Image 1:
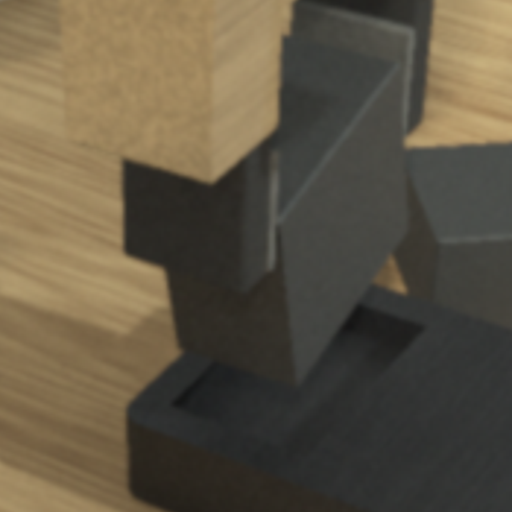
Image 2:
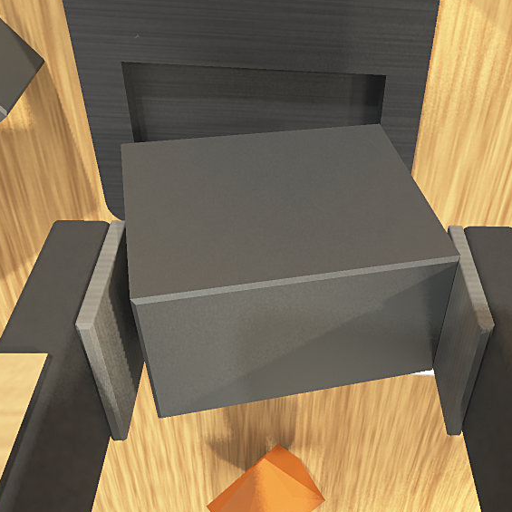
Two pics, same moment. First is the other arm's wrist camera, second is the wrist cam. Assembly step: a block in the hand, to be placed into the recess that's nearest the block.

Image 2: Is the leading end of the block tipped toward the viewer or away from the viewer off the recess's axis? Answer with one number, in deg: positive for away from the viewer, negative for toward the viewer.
0
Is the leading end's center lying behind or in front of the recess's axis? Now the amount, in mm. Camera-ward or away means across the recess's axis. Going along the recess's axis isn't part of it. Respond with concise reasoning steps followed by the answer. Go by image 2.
Image 2: leading end at x=258, y=192, recess at x=257, y=140
Image 1: leading end at x=295, y=290, recess at x=301, y=364
Let g be the gap along the axis, d the offset away from image 2's camera, and s the offset to the right in image 2
s ≈ 0.7 mm
In image 2 it looks 7.9 mm out along the axis: 0.48 g + 0.88 d - 0.01 s = 7.9
In image 1 it looks 11.4 mm out along the axis: 0.82 g + 0.3 d - 0.49 s = 11.4
Solving: g = 13.8 mm, d = 1.5 mm
Answer: Behind, 1.5 mm
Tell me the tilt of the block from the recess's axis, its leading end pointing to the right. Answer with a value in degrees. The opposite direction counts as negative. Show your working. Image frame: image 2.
Leading end at x=258, y=192
30 mm back along its center line: x=300, y=326
If it were straight, that would be at x=248, y=326
The difference has a component of 51.4 px to the right
At about 8.09 px/mm, that's 51.4 / 8.09 = 6.4 mm
Its back end leans asin(6.4 / 30) = 12° that way, so its leading end points to the left
Answer: -12
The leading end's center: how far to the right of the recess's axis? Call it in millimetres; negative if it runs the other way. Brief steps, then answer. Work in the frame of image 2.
Leading end at x=258, y=192, recess at x=257, y=140
Gap along the axis ≈ 13.8 mm
Pushed straight in, it lands at x=261, y=148
Its miss has a component of 4.1 px to the right
Scale that way ≈ 5.9 px/mm
Offset = 4.1 / 5.9 = 0.7 mm
Answer: 0.7
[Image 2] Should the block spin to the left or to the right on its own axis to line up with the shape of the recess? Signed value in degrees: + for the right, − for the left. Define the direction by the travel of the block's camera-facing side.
1
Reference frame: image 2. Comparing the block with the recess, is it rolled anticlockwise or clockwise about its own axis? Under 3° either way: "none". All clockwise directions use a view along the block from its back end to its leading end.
none
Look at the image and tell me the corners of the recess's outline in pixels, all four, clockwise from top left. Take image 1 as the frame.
x=168, y=404, x=297, y=282, x=427, y=326, x=306, y=456
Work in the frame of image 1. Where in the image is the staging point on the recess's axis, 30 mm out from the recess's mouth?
x=310, y=200
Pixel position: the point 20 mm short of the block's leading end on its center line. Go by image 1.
x=284, y=191
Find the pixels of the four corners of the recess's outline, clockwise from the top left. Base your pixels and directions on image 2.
x=120, y=61, x=386, y=75, x=370, y=204, x=143, y=197
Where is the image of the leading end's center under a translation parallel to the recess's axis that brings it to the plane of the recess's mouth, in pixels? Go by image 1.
x=291, y=363
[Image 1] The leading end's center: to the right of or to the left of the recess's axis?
Left
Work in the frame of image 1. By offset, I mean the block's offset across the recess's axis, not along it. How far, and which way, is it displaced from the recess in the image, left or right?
1.6 mm left
